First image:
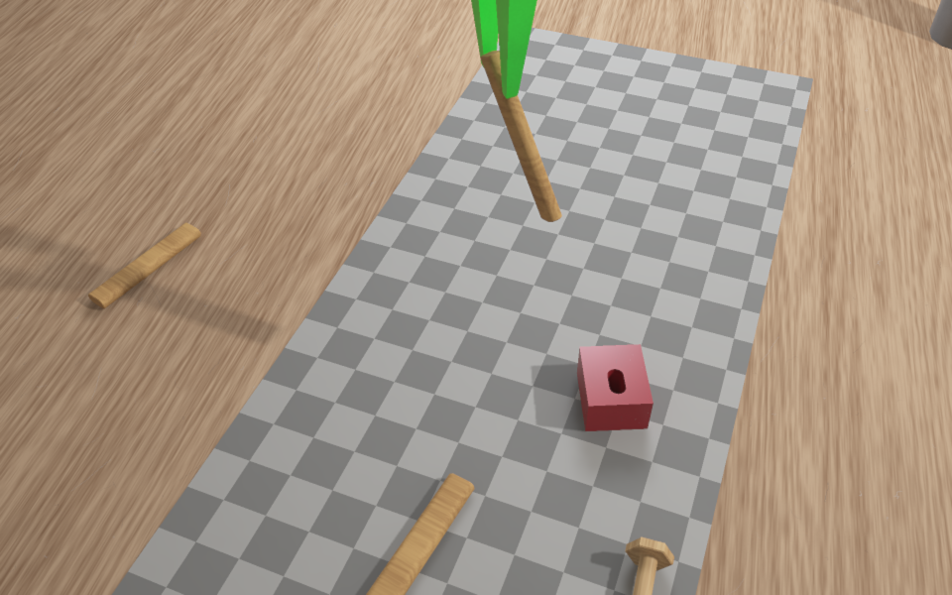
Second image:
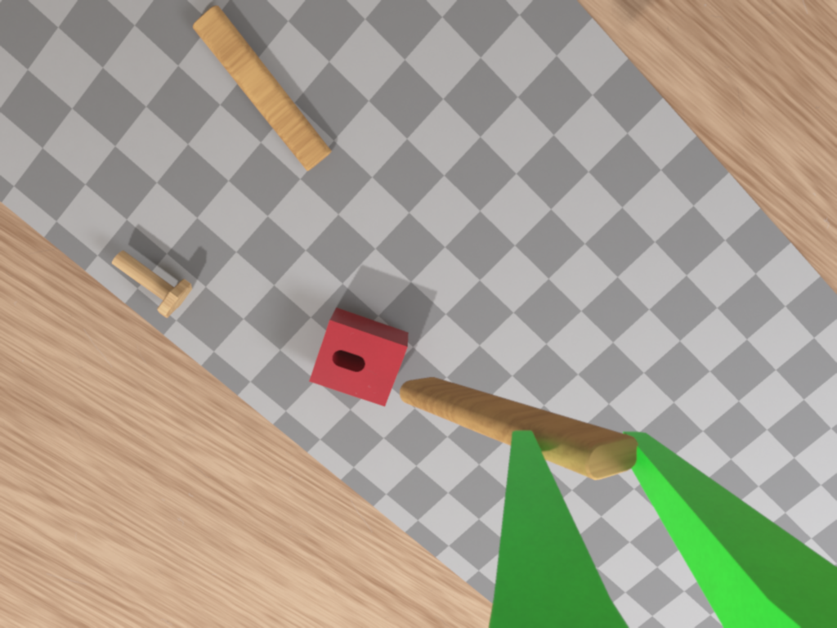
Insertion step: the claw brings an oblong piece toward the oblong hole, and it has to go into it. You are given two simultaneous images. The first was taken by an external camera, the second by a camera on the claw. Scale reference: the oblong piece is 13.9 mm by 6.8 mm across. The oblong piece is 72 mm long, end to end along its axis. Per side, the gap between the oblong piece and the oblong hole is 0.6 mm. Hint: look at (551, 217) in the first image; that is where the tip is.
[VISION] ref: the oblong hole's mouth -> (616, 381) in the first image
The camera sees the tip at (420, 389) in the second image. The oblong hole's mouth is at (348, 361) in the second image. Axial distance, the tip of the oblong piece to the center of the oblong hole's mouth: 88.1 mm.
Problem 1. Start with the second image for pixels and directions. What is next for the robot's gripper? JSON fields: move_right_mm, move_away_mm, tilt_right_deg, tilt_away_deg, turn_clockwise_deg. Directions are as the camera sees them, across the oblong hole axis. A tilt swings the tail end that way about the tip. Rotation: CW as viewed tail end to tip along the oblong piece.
{"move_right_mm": -26.4, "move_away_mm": 29.2, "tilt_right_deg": -27, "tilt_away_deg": 17, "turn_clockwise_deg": 19}
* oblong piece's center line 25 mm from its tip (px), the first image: (531, 163)
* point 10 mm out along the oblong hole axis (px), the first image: (618, 368)
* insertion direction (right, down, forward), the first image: [0.02, 0.68, 0.73]
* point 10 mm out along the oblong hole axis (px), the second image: (346, 369)
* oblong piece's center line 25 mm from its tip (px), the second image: (468, 407)
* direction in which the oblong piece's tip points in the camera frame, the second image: [-0.49, -0.06, 0.87]
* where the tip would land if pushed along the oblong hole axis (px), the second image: (419, 309)
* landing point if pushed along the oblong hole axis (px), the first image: (544, 349)
